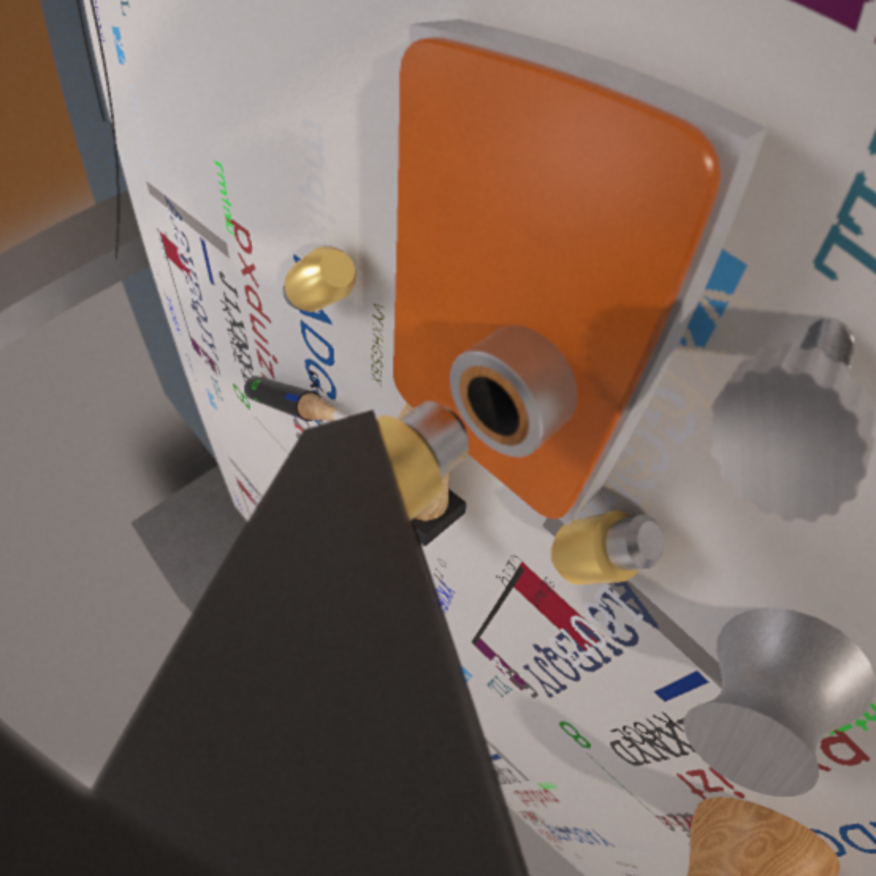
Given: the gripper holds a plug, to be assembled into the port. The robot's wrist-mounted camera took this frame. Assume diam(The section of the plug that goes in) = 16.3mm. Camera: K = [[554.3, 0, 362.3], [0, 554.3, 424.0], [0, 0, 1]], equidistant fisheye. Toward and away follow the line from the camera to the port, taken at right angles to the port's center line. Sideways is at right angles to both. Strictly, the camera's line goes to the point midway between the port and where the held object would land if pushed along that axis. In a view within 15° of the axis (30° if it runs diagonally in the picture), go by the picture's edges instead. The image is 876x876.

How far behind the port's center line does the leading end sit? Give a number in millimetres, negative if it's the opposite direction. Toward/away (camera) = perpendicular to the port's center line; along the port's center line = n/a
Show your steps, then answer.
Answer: Leading end at [450, 426], port at [492, 406]
Gap along the axis ≈ 11.1 mm
Pushed straight in, it lands at [481, 402]
Its miss has a component of 7.0 px away from the viewer
Scale that way ≈ 2.34 px/mm
Offset = 7.0 / 2.34 = 3.0 mm
=> 3.0
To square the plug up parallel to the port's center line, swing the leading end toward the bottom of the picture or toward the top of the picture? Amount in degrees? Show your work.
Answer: Leading end at [450, 426]
10 mm back along its center line: [419, 448]
If it were straight, that would be at [419, 448]
The difference has a component of 0.0 px toward the bottom of the picture
At about 4.39 px/mm, that's 0.0 / 4.39 = 0.0 mm
Its tail end leans asin(0.0 / 10) = 0° that way
=> 0°
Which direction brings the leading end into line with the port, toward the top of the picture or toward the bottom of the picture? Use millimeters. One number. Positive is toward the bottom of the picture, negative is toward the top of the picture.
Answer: 2.5
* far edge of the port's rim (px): [477, 418]
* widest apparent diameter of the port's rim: 69 px
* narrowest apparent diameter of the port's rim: 40 px
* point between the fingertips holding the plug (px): [362, 476]
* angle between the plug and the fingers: 53°
